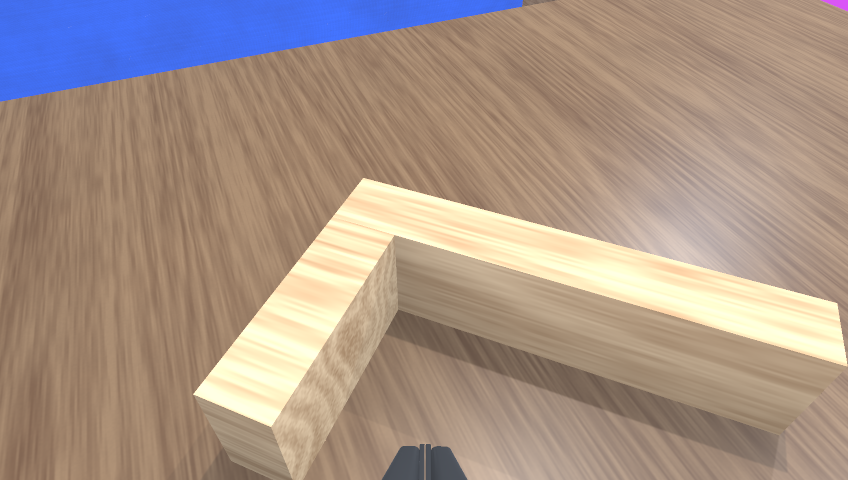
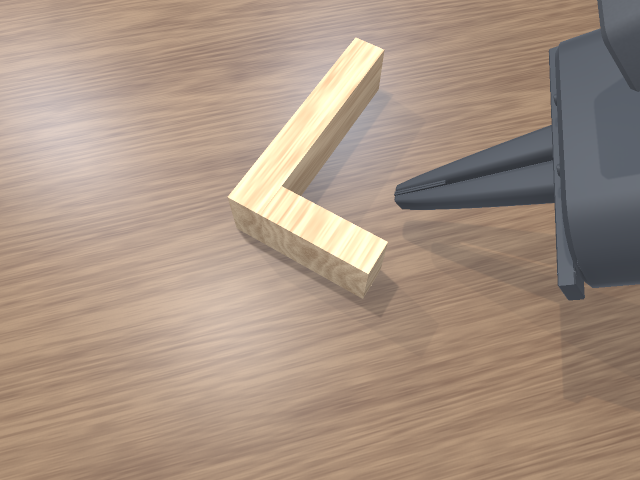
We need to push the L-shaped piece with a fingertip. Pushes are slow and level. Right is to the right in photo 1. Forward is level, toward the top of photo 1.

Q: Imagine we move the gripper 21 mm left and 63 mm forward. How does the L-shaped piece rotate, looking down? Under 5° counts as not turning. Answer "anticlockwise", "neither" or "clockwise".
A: clockwise

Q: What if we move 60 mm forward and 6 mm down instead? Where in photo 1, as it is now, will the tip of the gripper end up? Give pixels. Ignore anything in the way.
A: (424, 264)

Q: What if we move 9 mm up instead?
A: (425, 443)

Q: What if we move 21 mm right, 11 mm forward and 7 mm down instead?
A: (518, 428)

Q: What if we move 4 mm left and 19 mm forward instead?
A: (408, 377)
